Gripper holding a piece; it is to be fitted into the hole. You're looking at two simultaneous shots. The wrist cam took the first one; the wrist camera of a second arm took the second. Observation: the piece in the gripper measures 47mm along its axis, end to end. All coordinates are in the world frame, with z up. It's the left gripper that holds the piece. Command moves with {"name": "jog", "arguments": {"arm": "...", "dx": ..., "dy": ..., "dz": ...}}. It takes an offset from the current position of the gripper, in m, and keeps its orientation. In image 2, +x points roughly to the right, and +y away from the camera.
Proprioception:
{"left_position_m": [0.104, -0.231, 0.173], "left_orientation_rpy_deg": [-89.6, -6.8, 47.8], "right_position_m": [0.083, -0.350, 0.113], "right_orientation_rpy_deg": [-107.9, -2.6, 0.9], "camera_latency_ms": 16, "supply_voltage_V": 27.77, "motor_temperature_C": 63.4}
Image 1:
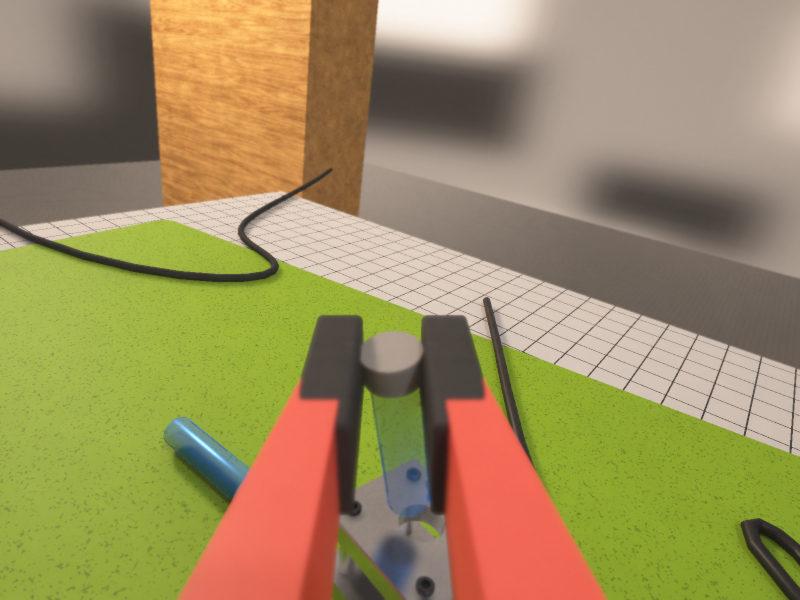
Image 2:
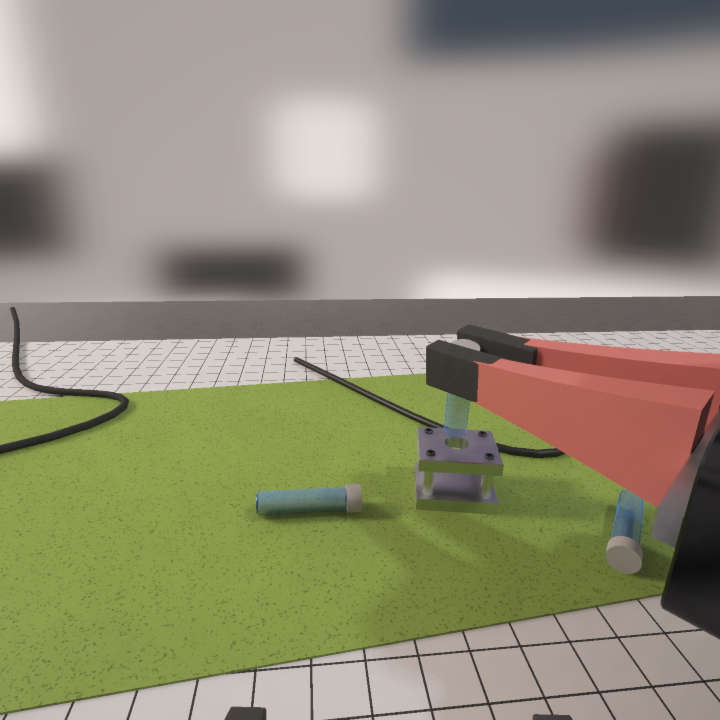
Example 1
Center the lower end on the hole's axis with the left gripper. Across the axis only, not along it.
{"name": "jog", "arguments": {"arm": "left", "dx": 0.002, "dy": 0.004, "dz": 0.000}}
